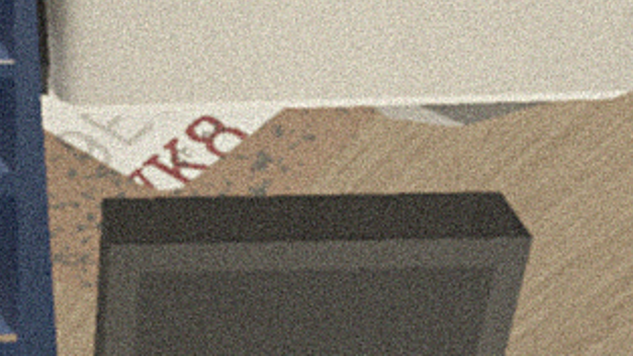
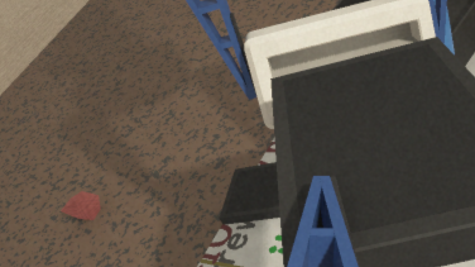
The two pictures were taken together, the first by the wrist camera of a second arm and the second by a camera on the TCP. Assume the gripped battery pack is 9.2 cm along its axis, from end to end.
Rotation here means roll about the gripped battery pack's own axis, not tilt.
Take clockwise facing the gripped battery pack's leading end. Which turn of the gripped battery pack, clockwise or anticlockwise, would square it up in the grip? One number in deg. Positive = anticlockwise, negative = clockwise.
16

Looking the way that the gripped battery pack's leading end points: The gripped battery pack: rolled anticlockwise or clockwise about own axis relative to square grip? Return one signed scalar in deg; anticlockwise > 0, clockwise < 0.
16

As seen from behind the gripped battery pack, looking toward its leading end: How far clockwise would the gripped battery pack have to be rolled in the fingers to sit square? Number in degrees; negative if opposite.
16

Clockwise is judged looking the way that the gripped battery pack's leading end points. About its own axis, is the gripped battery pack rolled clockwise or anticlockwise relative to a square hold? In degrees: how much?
Anticlockwise, 16 degrees
